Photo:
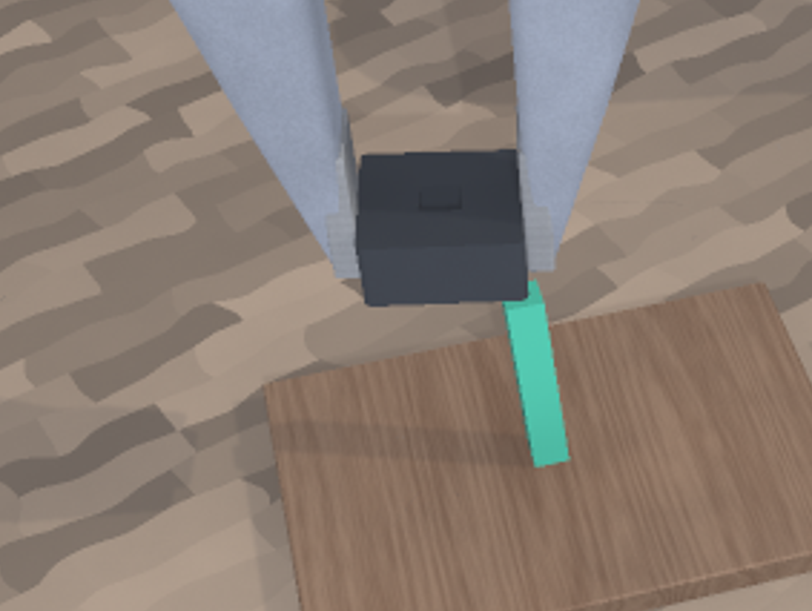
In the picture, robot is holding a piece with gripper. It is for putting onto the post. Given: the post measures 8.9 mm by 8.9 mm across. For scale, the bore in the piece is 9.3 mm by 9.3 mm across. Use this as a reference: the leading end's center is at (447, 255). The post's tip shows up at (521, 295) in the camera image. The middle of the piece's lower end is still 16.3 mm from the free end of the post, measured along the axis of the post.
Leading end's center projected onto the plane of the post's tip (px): (459, 313)
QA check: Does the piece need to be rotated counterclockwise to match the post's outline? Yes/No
Yes
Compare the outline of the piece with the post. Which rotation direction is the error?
Clockwise
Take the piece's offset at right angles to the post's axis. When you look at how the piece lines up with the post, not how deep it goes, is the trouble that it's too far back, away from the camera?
No
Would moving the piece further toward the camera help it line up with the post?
No
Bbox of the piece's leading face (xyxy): [364, 206, 529, 308]
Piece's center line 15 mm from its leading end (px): (440, 198)
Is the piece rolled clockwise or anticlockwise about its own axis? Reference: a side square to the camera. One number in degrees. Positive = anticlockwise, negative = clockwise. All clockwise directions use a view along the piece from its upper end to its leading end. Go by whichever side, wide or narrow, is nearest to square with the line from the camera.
-5
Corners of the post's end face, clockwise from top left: (499, 287), (536, 279), (544, 302), (506, 310)
